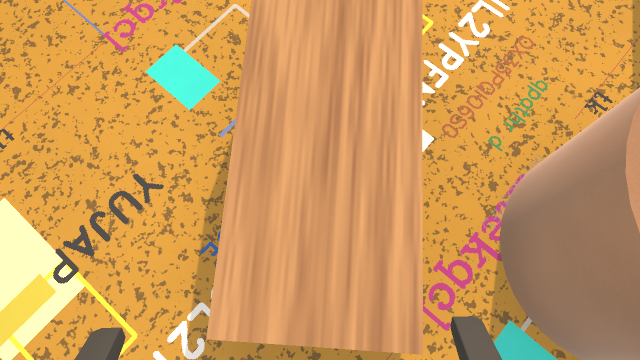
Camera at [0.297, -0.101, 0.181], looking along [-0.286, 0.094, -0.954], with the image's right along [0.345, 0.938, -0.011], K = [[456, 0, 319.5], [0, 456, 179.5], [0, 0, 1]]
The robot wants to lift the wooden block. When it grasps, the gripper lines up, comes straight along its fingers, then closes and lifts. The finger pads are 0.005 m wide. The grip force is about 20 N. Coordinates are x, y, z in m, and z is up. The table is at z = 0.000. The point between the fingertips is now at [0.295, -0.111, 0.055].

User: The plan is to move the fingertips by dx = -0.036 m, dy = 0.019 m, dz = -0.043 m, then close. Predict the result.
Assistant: It's held firmly, and lifts cleanly.

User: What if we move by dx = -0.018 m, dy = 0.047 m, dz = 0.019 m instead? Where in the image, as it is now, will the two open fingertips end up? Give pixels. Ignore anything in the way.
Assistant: [261, 193] and [614, 181]
